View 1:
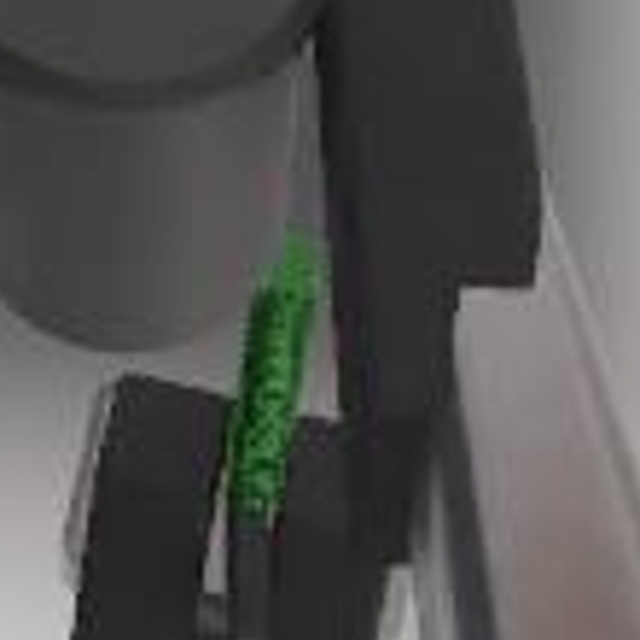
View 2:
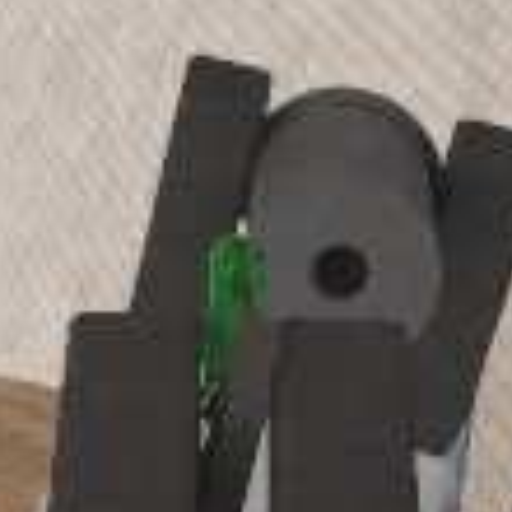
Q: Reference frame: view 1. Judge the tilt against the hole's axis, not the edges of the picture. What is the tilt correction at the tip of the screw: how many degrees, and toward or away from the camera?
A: 2° away from the camera

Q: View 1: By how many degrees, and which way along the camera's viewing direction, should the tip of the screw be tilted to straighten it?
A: 2° away from the camera

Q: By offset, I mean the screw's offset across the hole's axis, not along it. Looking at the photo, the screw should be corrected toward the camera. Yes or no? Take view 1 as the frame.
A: Yes

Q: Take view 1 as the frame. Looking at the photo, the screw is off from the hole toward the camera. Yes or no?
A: No

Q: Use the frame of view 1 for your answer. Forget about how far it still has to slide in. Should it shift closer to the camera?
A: Yes

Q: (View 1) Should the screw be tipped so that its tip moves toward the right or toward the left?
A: Its tip should move toward the left.

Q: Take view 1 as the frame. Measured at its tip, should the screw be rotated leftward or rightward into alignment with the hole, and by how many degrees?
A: Leftward, 2°

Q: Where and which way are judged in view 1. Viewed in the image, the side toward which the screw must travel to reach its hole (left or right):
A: Left

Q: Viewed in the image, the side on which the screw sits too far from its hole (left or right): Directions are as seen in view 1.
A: Right

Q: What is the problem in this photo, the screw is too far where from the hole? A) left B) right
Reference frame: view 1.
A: B
